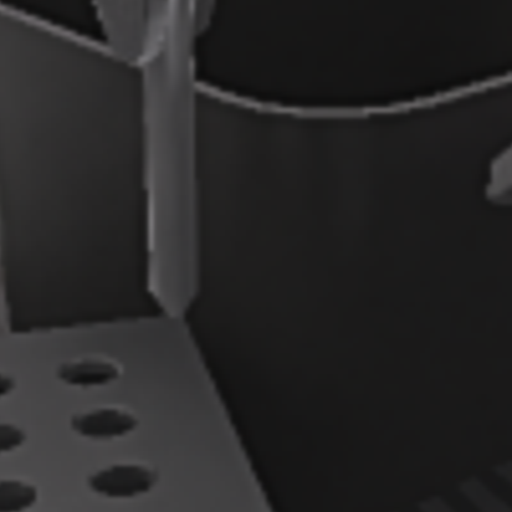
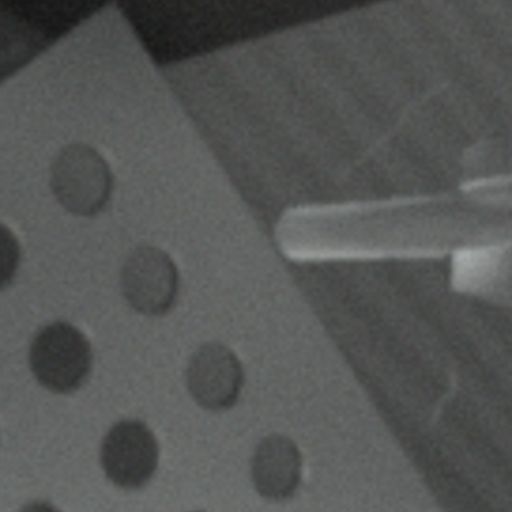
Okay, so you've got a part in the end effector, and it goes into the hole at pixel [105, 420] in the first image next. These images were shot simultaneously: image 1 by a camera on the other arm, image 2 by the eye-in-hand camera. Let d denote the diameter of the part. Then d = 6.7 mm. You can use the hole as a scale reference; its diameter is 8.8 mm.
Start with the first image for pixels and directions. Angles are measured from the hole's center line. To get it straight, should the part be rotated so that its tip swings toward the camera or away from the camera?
Toward the camera
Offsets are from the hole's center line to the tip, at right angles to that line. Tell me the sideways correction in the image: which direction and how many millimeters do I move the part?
Left, 11.3 mm
